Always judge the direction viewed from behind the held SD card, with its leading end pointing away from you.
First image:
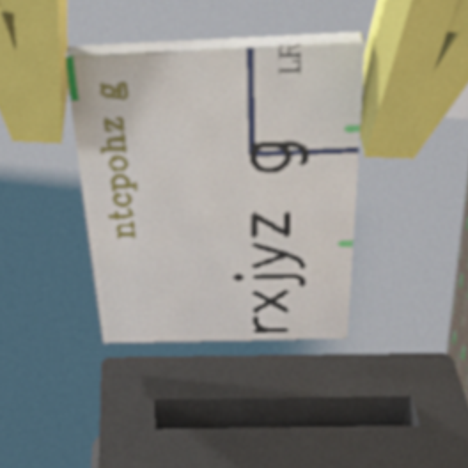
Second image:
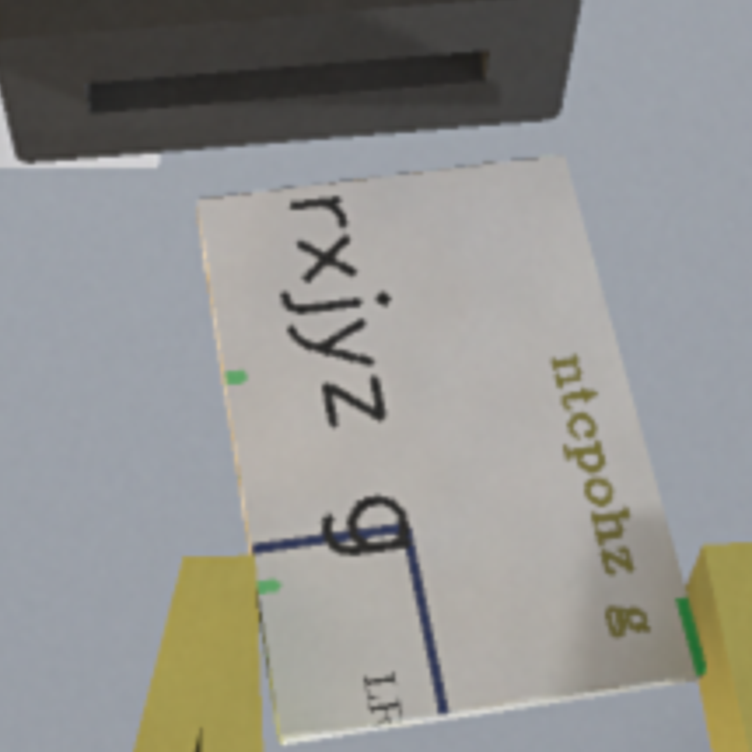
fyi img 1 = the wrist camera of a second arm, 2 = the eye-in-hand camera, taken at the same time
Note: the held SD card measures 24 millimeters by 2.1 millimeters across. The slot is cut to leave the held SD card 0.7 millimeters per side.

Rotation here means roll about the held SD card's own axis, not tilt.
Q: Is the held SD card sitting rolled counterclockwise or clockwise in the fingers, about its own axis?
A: clockwise
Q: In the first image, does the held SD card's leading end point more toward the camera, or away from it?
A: away
